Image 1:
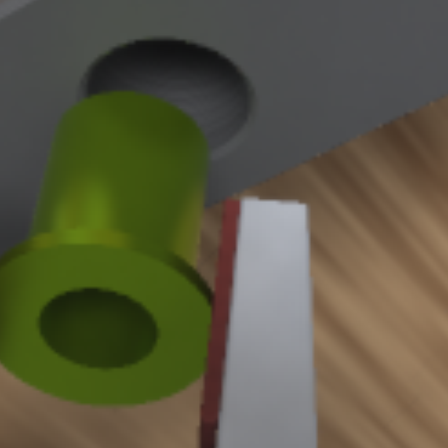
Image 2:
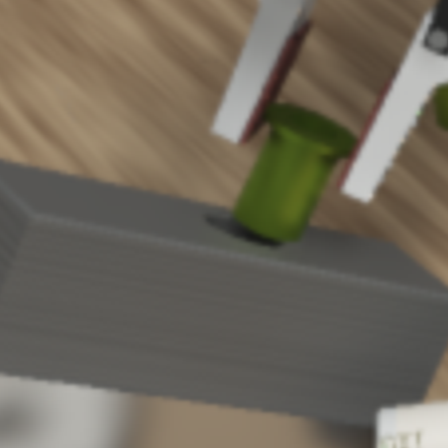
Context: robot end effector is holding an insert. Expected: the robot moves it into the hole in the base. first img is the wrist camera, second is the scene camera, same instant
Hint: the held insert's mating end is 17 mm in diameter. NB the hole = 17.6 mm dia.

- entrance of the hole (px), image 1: (167, 105)
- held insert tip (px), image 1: (131, 153)
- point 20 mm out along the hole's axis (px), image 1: (156, 247)
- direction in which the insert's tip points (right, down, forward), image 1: [0.00, -0.70, 0.71]
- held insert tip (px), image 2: (267, 223)
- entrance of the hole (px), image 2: (243, 229)
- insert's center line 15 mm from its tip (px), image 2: (293, 167)
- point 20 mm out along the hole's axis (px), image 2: (277, 151)
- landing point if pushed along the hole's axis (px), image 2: (263, 231)
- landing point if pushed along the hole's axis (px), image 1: (132, 140)
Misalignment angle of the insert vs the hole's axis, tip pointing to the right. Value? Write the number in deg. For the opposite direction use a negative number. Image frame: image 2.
-2
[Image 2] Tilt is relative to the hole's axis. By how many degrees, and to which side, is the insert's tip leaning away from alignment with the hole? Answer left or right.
2 degrees, left
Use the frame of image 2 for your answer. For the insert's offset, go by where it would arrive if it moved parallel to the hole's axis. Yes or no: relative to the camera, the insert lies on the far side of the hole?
Yes
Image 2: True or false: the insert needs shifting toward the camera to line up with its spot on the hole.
True
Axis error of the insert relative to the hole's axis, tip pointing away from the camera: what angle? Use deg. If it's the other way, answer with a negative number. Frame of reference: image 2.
6
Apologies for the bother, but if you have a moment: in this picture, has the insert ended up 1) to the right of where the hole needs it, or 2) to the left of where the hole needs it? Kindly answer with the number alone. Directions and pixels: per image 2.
1
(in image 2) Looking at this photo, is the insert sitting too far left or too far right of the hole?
It's sitting too far right.
